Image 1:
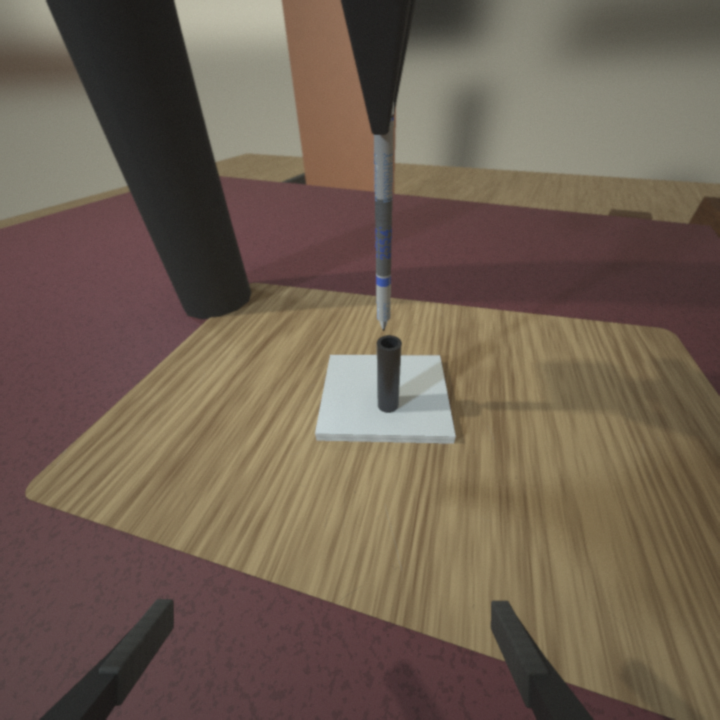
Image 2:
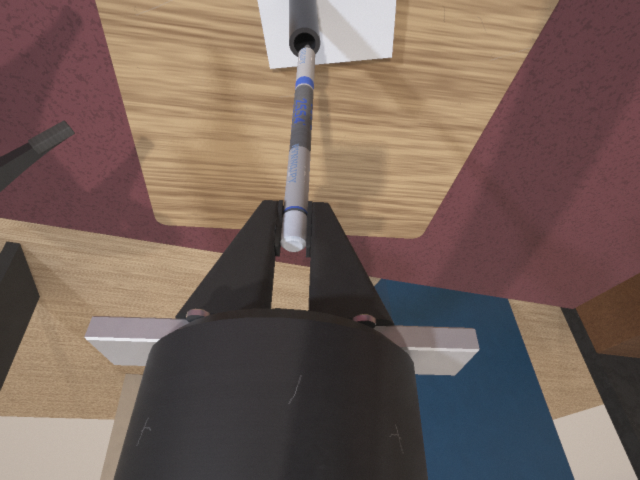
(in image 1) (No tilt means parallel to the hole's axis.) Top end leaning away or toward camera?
toward
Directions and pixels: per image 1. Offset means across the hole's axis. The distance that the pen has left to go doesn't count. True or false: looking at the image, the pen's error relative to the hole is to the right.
False
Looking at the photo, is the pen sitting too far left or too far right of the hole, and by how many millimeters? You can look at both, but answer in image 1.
Too far left, 3.5 mm
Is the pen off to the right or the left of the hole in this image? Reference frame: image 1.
The left
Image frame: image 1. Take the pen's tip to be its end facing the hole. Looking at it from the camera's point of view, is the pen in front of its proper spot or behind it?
behind
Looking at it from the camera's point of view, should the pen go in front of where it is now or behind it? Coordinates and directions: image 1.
front
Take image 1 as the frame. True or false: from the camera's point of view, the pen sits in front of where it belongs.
False
